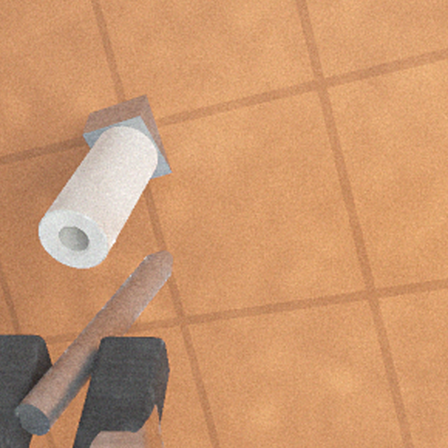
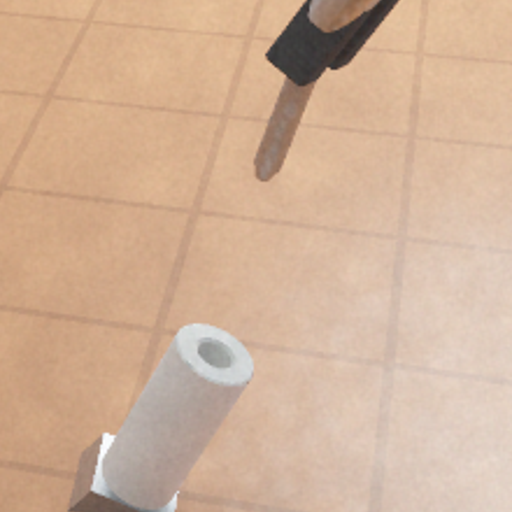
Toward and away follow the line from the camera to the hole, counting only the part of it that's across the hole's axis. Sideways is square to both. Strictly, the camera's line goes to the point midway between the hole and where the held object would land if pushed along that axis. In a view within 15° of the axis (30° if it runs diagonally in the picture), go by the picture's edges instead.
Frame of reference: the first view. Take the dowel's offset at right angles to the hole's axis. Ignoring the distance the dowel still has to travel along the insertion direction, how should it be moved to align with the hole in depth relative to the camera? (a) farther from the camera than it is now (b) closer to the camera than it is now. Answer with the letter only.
a

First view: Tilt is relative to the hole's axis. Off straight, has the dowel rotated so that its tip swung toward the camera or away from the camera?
Away from the camera

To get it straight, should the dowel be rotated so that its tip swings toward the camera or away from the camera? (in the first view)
Toward the camera

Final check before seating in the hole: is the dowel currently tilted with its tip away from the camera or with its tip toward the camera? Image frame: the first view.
It is tilted with its tip 2° away from the camera.

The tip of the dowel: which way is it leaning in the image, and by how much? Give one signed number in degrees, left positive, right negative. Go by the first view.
-10°

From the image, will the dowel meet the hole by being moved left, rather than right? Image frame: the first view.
Yes
